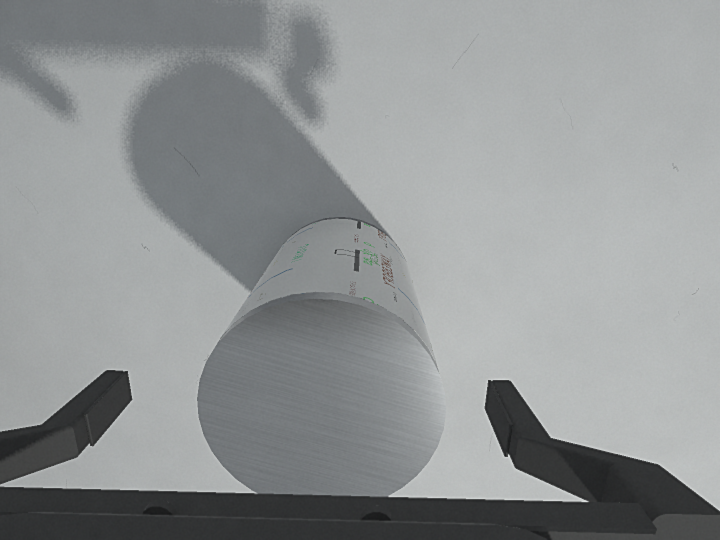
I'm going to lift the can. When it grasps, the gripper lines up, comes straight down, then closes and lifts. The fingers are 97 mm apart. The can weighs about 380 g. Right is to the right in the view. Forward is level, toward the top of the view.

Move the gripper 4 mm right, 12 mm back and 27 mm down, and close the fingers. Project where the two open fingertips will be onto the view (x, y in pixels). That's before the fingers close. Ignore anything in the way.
(187, 370) and (473, 377)

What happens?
It's held firmly, and lifts cleanly.
